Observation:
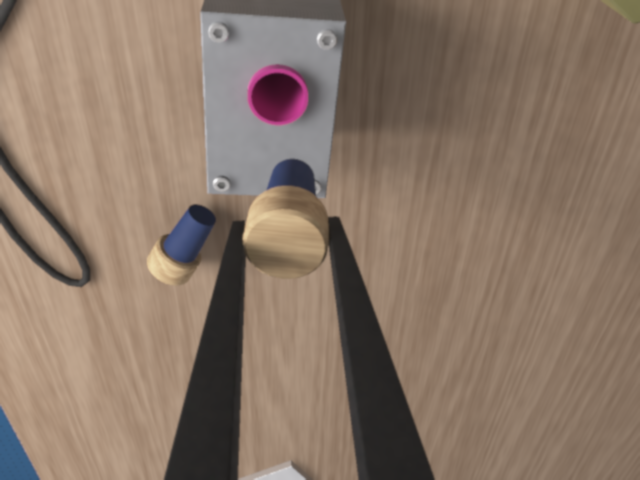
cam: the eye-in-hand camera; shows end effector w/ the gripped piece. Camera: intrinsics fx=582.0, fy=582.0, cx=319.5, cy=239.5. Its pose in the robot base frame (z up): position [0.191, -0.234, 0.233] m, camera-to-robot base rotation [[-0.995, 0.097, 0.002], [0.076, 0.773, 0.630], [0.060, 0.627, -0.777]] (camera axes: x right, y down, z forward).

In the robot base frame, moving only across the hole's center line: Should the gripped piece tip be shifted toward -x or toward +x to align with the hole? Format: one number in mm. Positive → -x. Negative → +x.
-2.5
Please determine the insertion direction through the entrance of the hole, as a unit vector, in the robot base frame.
[0.00, 0.00, -1.00]
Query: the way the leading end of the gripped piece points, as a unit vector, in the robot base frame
[-0.07, 0.08, -0.99]
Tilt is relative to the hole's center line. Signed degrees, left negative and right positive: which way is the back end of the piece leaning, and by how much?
-4°
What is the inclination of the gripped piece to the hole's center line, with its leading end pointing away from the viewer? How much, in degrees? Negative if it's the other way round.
4
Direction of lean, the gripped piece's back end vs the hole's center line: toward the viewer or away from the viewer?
toward
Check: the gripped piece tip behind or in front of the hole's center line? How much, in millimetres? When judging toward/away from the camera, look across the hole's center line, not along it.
behind, 19.1 mm
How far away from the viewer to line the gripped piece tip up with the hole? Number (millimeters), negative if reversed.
-19.1
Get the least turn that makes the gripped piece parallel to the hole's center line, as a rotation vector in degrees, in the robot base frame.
[-4, -4, 0]
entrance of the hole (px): x=277, y=98
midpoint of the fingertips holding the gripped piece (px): x=286, y=226
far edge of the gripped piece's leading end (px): x=293, y=196
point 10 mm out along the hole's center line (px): x=278, y=111
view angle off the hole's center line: 25 degrees
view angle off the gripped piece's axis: 29 degrees
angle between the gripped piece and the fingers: 6 degrees
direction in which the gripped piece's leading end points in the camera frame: [0.02, -0.57, 0.82]
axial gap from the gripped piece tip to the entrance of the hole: 19.0 mm
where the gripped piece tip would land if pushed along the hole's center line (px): x=291, y=148
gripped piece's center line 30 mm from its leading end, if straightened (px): x=295, y=235
